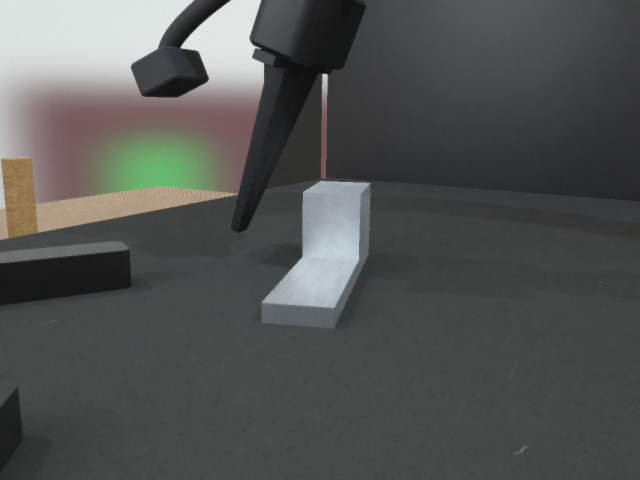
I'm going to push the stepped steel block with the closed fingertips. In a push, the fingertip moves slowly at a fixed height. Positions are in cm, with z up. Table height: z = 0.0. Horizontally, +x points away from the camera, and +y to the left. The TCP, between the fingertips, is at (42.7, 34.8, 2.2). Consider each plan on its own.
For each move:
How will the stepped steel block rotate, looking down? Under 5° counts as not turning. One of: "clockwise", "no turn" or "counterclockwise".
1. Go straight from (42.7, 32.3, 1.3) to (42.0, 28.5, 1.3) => clockwise
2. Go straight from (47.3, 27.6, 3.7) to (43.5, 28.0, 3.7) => no turn
